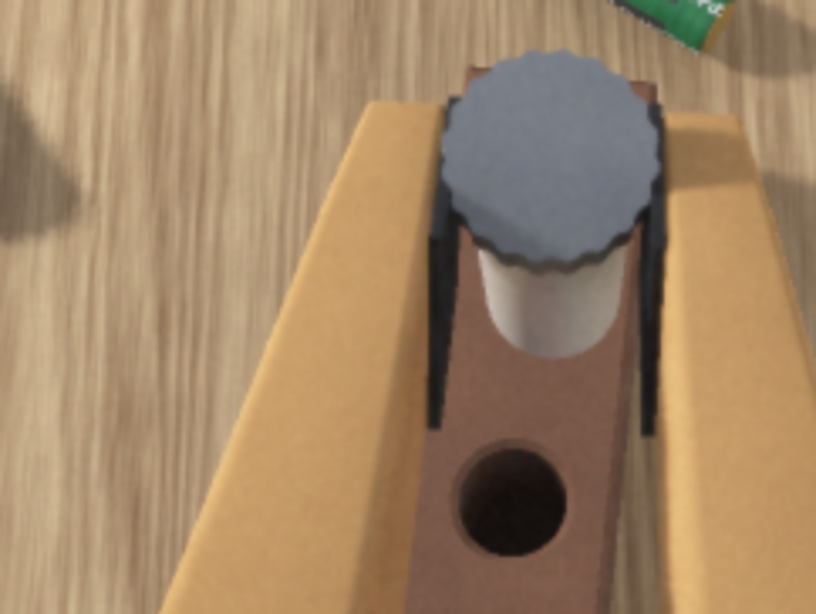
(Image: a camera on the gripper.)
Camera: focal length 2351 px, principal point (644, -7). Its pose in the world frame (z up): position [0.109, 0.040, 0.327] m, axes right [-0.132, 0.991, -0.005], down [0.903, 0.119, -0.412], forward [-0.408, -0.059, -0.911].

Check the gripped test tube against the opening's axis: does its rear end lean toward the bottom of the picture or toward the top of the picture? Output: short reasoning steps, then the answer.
Tip at (553, 293)
50 mm back along its center line: (550, 180)
If it were straight, that would be at (528, 105)
The difference has a component of 73.7 px toward the bottom of the picture
At about 12.02 px/mm, that's 73.7 / 12.02 = 6.1 mm
Its rear end leans asin(6.1 / 50) = 7° that way, so its tip points toward the top of the picture
Answer: Down
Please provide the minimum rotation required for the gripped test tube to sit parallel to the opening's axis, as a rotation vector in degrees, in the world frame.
[3, -7, 0]
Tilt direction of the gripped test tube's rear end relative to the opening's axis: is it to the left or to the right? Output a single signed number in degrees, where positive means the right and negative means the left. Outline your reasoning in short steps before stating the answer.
Tip at (553, 293)
50 mm back along its center line: (550, 180)
If it were straight, that would be at (528, 105)
The difference has a component of 23.7 px to the right
At about 12.82 px/mm, that's 23.7 / 12.82 = 1.8 mm
Its rear end leans asin(1.8 / 50) = 2° that way, so its tip points to the left
Answer: 2
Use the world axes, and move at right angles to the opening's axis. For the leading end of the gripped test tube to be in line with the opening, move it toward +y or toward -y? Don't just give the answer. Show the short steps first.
Move to the right ≈ -9.0 mm, along [-0.13, 0.99, 0.00]
Move toward the bottom of the picture ≈ 1.0 mm, along [0.99, 0.13, 0.00]
y: -9.0 × 0.99 + 1.0 × 0.13 = -8.8 mm
Answer: -y
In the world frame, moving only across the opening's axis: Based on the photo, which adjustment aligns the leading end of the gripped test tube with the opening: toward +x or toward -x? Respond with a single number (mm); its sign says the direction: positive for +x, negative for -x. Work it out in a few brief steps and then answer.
Move to the right ≈ -9.0 mm, along [-0.13, 0.99, 0.00]
Move toward the bottom of the picture ≈ 1.0 mm, along [0.99, 0.13, 0.00]
x: -9.0 × -0.13 + 1.0 × 0.99 = 2.2 mm
Answer: 2.2
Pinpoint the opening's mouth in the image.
(512, 500)
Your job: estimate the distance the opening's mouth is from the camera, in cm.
31.8 cm
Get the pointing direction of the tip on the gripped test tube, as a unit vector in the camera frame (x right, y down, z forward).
[-0.03, 0.30, 0.95]
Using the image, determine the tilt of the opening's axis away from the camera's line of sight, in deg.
13
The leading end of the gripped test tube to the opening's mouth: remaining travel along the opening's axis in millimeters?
Can't tell exactly when looking along the axis: about 71 to 104 mm. A side view would settle it.
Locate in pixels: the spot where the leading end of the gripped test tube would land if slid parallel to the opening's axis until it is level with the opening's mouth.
(580, 492)
